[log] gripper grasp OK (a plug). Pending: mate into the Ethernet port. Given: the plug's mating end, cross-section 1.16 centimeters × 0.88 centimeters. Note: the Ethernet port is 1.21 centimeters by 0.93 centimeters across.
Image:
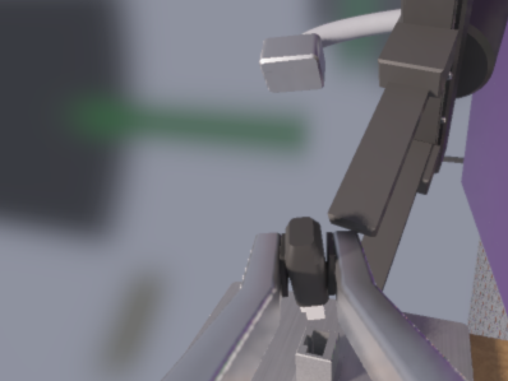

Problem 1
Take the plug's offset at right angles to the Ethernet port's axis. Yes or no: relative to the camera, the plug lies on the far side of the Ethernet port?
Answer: No

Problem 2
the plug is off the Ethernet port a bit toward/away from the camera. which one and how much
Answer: toward, 1.4 mm

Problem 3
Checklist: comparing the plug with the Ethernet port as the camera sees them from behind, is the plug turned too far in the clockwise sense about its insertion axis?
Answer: No

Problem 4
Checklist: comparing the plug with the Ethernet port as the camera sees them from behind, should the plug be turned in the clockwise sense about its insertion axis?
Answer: Yes

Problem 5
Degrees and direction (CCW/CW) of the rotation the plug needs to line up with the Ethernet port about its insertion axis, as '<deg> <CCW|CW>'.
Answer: 17 CW

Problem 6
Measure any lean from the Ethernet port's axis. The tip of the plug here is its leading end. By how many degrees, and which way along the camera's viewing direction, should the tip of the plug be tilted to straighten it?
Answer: 18° toward the camera

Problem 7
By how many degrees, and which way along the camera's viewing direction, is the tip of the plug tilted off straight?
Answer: 18° away from the camera

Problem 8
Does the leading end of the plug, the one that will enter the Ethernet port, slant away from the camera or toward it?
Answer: away

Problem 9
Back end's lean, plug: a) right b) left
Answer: b

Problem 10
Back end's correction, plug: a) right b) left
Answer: a
